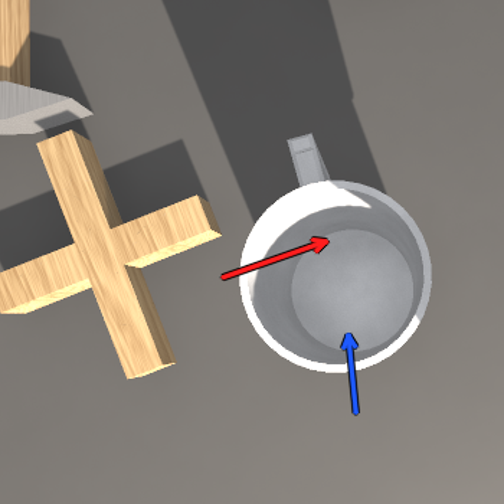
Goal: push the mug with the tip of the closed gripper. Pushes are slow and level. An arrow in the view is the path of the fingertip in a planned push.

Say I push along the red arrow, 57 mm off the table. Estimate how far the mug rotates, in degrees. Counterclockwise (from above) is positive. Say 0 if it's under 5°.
-35
